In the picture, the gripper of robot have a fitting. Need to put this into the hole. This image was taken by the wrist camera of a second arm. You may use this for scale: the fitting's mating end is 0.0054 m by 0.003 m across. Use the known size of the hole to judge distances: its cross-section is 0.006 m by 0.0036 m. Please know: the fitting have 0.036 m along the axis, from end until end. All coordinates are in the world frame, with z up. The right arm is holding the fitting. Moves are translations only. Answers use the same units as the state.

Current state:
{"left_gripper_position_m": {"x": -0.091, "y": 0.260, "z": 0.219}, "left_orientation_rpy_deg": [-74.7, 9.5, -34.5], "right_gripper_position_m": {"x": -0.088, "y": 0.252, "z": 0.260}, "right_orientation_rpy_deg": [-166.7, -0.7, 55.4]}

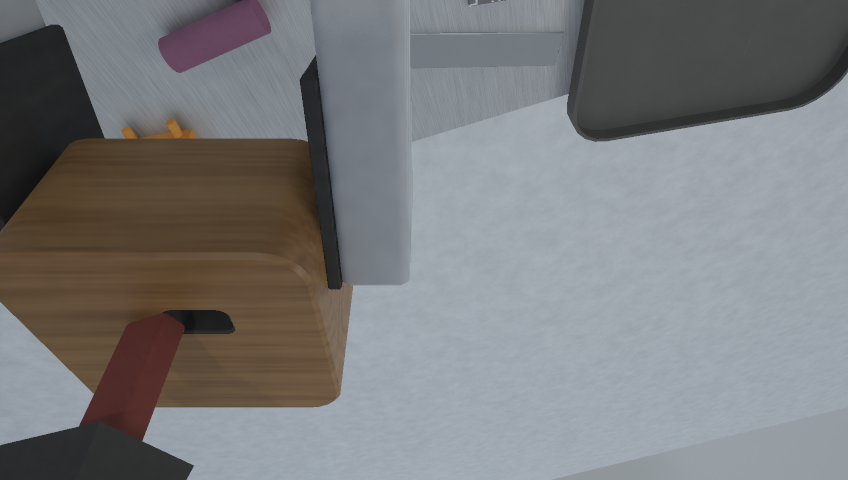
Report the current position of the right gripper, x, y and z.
{"x": -0.088, "y": 0.252, "z": 0.260}
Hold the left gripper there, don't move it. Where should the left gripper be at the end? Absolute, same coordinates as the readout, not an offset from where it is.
{"x": -0.091, "y": 0.260, "z": 0.219}
